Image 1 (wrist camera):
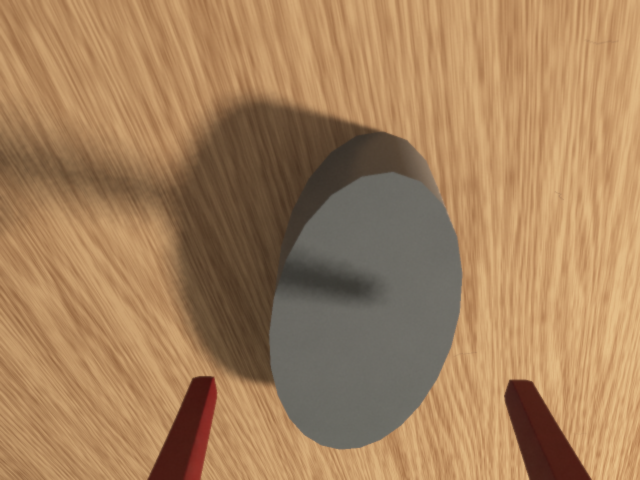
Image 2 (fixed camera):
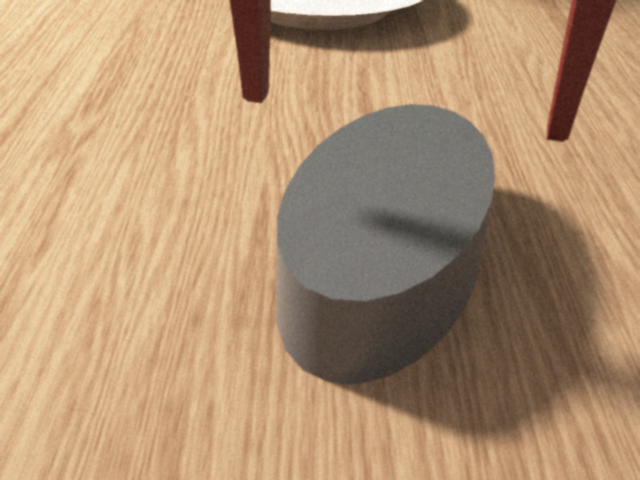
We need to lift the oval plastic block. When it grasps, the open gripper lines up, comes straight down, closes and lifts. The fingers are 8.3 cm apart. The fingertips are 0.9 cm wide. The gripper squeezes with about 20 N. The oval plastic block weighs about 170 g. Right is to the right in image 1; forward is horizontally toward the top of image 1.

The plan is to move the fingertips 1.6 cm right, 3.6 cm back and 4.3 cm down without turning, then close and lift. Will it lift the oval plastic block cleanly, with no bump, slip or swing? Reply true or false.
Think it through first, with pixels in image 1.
Open fingertips: (286, 357) and (494, 359)
Their height above the table: 1.7 cm
Way in: a finger hits the oval plastic block at (283, 376).
Answer: false
